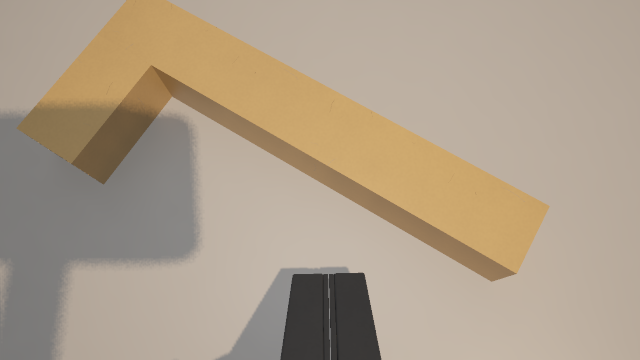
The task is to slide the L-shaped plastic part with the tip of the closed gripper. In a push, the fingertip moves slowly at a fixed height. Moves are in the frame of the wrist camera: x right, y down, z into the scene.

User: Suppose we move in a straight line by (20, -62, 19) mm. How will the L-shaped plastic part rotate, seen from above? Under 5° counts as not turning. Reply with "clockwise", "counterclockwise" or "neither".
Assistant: counterclockwise
